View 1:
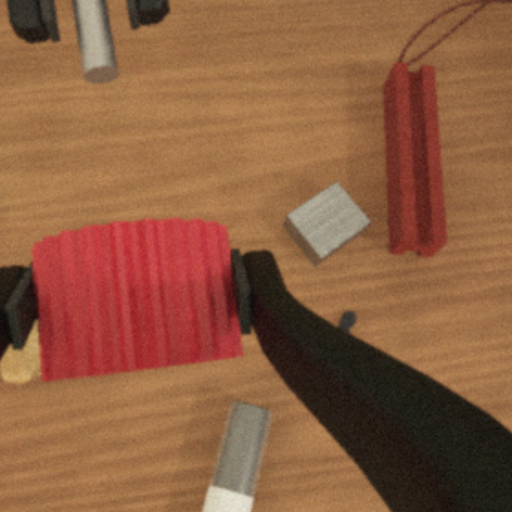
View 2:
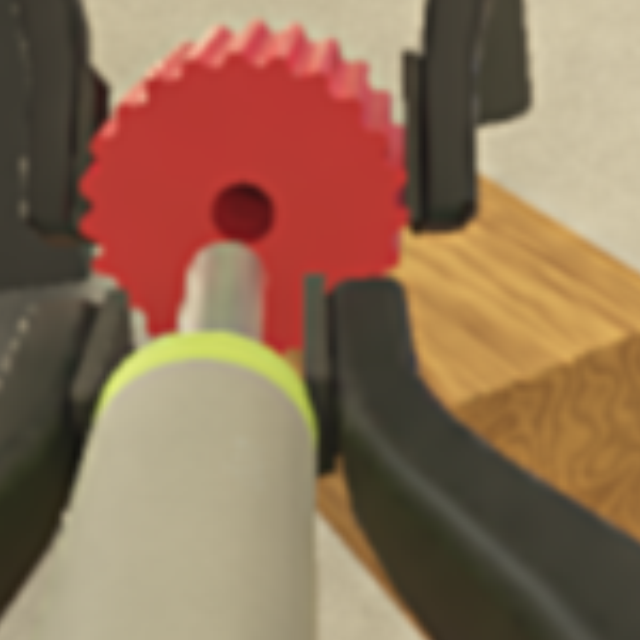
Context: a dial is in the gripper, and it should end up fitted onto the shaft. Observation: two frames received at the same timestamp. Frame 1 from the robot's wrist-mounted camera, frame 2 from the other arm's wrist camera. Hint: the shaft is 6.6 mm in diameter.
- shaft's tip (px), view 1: [101, 75]
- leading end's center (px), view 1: [131, 240]
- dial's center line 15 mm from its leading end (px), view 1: [140, 324]
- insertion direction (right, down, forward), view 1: [-0.19, -0.96, 0.23]
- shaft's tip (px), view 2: [227, 279]
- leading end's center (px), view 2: [243, 213]
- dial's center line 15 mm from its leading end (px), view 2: [258, 178]
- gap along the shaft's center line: 30 mm
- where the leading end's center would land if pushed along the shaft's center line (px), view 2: [229, 327]
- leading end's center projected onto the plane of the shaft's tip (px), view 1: [106, 86]

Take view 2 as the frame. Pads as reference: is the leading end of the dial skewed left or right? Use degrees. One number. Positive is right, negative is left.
3.1

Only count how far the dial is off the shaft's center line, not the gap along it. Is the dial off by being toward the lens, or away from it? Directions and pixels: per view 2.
Away from the lens, 4 mm.

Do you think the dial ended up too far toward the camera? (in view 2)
No

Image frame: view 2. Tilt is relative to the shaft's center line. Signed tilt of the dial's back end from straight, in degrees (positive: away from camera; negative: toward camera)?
+2.5°

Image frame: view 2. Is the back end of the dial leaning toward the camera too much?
No

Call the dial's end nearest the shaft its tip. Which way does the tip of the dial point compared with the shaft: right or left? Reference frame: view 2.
Left

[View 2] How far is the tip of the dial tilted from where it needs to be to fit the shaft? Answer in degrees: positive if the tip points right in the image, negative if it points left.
-4.6°

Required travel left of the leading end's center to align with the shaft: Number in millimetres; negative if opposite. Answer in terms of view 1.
1
